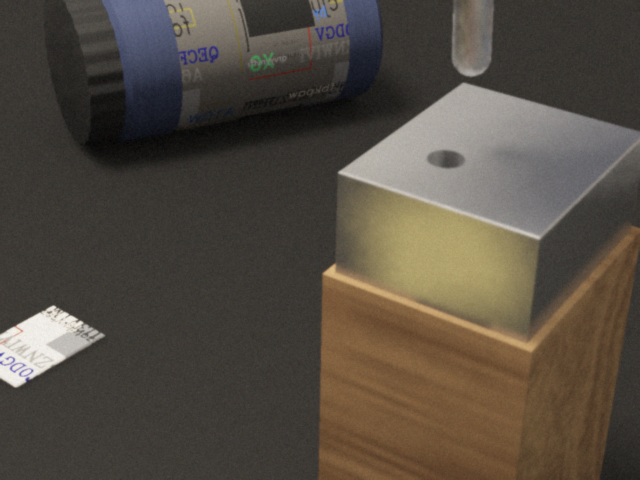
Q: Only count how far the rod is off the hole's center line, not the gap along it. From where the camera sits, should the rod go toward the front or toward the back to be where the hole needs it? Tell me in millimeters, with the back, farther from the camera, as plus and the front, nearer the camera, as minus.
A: -3.3 mm
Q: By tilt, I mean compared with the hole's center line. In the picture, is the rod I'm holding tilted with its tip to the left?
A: No
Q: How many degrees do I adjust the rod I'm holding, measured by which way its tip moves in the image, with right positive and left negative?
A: -2°
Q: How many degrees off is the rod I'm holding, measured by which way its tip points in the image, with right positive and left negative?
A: 2°
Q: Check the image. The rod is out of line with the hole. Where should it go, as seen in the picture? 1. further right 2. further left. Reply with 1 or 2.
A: 2
